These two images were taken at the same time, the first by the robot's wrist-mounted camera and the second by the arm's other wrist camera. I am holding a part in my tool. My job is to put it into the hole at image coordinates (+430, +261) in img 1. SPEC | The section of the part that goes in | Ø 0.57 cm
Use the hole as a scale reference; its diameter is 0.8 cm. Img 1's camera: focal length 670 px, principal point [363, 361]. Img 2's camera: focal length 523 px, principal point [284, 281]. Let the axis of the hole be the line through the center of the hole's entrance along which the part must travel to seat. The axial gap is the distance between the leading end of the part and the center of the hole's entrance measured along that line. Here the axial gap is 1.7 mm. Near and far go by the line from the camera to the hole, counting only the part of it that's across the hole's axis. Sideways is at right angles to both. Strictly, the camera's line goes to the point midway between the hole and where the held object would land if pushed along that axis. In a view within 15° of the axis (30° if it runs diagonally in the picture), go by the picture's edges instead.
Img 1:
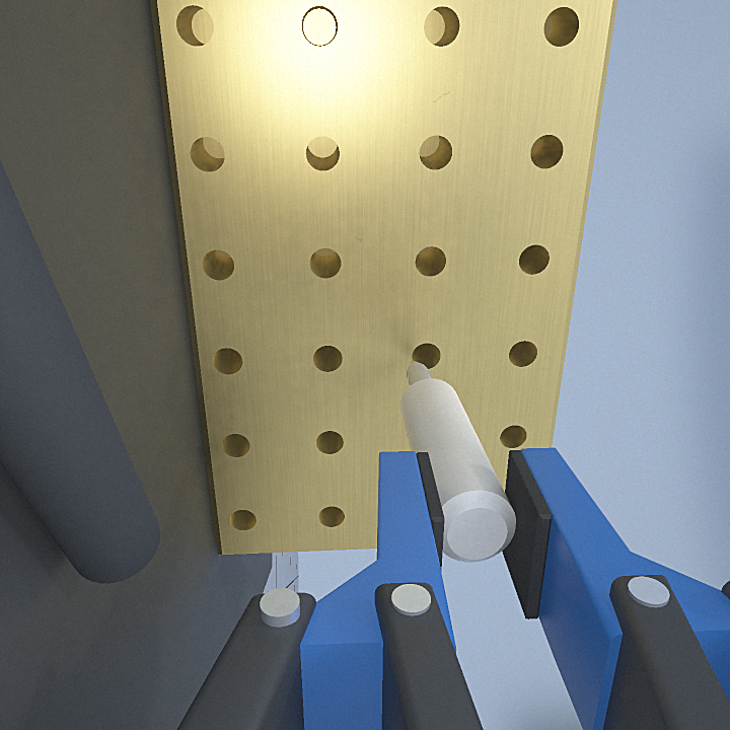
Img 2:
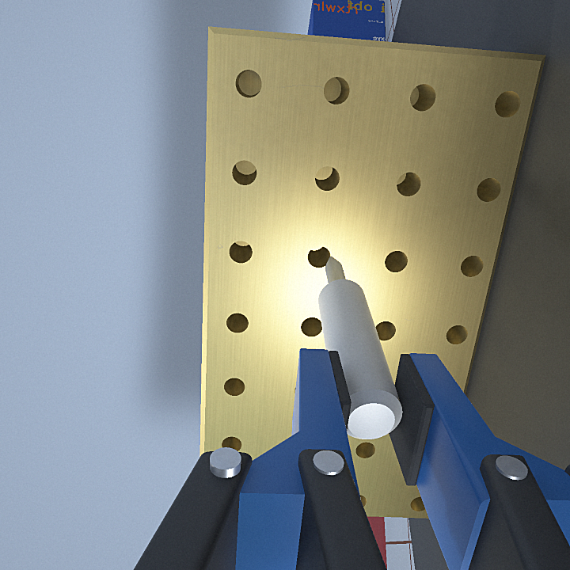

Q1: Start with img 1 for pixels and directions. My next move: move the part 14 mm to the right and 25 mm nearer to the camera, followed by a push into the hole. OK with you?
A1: Not yet. Tilt the part's tail end 2 deg to the left and 6 deg further from the camera, pivoting on its leading end. Then make that move, and slide it straight in.
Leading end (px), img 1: [412, 361]
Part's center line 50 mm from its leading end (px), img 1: [444, 446]
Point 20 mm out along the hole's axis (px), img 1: [443, 288]
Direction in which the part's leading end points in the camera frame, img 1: [-0.06, -0.34, 0.94]
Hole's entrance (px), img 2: [311, 327]
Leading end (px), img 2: [331, 257]
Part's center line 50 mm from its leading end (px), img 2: [351, 339]
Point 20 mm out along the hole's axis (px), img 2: [316, 354]
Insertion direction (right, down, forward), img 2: [-0.03, -0.37, 0.93]
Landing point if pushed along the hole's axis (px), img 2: [330, 255]
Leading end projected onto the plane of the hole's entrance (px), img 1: [412, 359]
